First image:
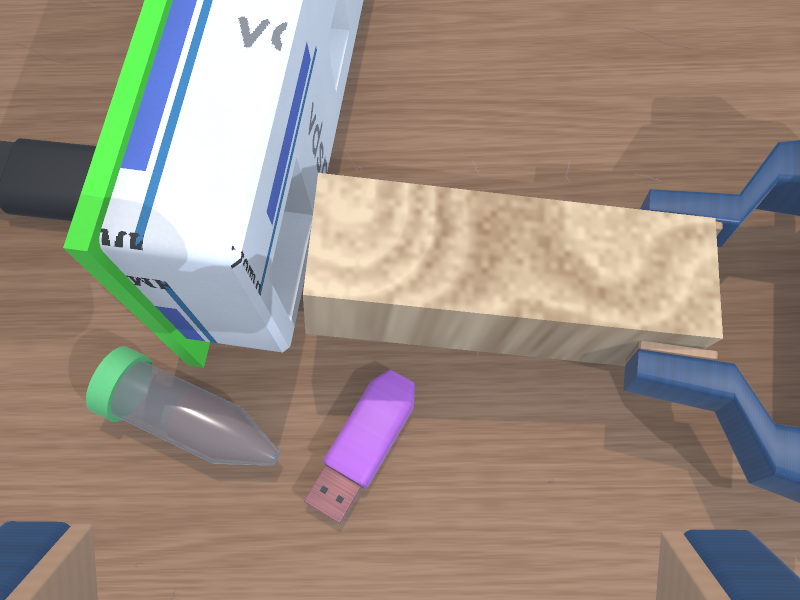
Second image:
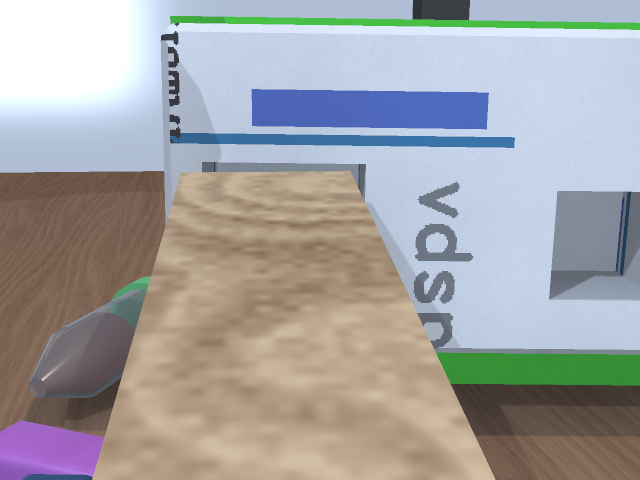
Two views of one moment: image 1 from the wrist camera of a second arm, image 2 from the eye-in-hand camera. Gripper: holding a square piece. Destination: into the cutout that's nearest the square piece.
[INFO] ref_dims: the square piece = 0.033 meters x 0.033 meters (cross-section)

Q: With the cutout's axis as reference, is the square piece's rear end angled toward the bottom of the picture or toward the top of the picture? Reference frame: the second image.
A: down

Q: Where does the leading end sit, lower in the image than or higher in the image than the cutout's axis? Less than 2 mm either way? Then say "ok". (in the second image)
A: ok

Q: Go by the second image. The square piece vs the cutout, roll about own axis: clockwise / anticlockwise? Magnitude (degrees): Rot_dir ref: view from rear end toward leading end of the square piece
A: 0°

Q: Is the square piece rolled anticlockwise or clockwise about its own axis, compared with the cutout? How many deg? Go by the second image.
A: 0°

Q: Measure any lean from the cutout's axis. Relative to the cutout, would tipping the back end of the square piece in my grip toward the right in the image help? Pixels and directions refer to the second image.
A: No

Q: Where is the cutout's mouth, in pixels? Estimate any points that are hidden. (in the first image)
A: (293, 243)

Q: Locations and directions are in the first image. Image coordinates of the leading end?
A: (311, 257)

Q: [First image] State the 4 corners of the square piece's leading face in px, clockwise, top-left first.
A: (318, 172), (318, 226), (305, 333), (302, 294)

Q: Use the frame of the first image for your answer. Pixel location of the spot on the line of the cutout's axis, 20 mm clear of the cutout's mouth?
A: (367, 252)

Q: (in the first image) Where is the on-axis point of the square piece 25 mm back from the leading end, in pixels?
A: (404, 267)

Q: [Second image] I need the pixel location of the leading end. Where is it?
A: (266, 251)

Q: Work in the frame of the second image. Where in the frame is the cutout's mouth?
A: (283, 243)

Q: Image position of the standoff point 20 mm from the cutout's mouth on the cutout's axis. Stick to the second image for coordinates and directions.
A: (280, 266)

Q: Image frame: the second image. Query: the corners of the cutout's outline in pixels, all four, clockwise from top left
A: (201, 162), (365, 164), (361, 320), (204, 318)

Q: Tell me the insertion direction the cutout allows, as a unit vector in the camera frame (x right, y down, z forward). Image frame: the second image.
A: [-0.01, -0.22, 0.98]

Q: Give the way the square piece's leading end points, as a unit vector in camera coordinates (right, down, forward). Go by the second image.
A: [-0.09, -0.33, 0.94]

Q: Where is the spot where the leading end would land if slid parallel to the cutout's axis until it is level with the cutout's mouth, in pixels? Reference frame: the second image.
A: (268, 245)

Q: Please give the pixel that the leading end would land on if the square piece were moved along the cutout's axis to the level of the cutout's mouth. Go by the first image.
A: (291, 254)
